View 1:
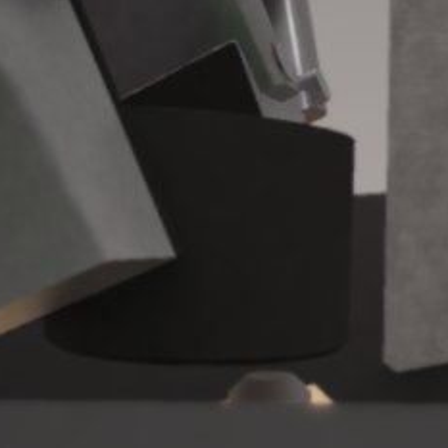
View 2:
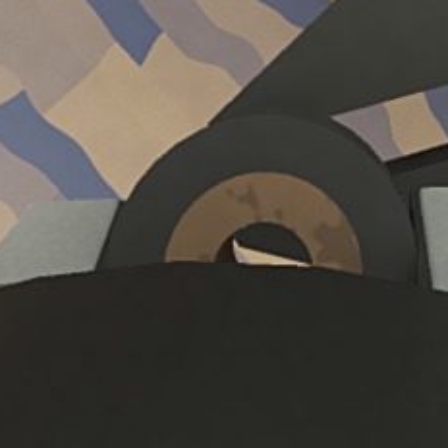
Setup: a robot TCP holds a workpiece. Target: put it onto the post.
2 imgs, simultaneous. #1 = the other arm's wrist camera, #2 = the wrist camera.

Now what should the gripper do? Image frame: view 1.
Swing the workpiece's rear end 2 degrees left, pivoting on its leading end. Move the workpiece 7 mm right and 4 mm away from the camera. Then push it straight on.
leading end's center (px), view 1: [203, 340]
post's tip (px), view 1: [269, 375]
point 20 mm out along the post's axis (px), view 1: [262, 194]
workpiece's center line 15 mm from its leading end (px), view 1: [200, 193]
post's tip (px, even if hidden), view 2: [223, 195]
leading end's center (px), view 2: [276, 239]
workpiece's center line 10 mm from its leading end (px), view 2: [270, 254]
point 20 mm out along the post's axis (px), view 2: [202, 226]
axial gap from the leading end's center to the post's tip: 5 mm
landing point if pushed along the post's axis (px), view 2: [278, 231]
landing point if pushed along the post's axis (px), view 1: [206, 384]
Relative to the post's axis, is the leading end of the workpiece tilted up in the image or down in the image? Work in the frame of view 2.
down
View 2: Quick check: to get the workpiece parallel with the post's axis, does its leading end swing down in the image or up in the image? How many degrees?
2 degrees up
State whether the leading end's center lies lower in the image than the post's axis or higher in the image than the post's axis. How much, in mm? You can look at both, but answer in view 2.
4 mm lower
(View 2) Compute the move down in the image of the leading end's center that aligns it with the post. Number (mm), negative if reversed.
-4
